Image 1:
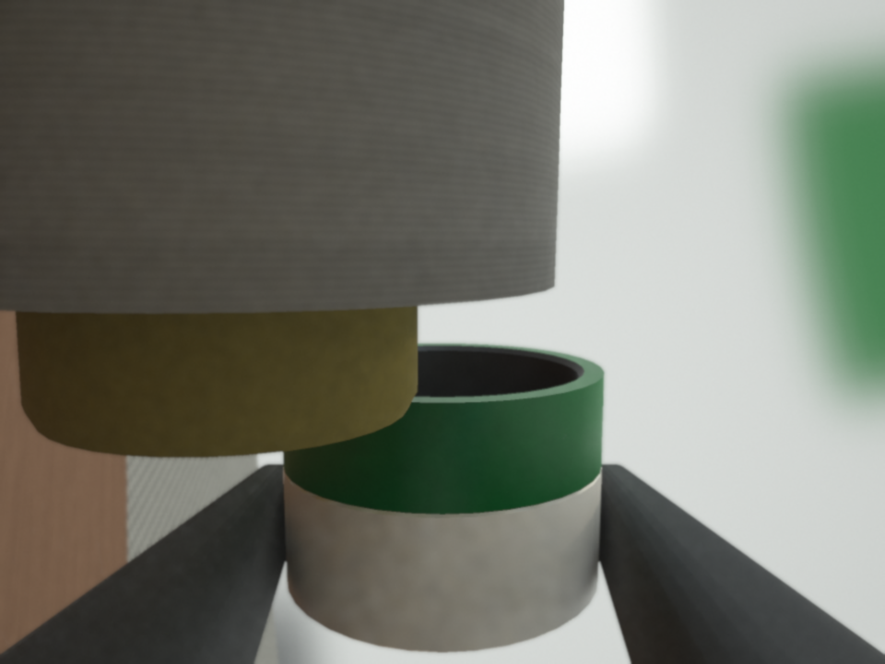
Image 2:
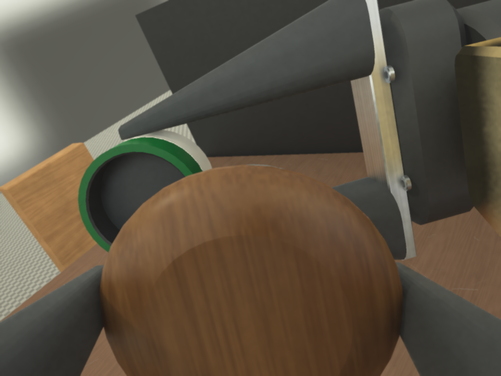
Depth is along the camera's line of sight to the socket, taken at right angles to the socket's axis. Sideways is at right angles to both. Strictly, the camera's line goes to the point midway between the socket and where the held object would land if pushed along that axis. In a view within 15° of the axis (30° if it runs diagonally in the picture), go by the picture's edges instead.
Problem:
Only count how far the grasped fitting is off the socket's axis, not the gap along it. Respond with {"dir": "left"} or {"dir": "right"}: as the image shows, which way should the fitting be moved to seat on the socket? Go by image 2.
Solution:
{"dir": "left"}

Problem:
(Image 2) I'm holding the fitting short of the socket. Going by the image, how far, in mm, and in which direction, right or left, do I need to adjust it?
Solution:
32.5 mm, left

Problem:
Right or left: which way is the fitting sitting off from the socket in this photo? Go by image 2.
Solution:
right
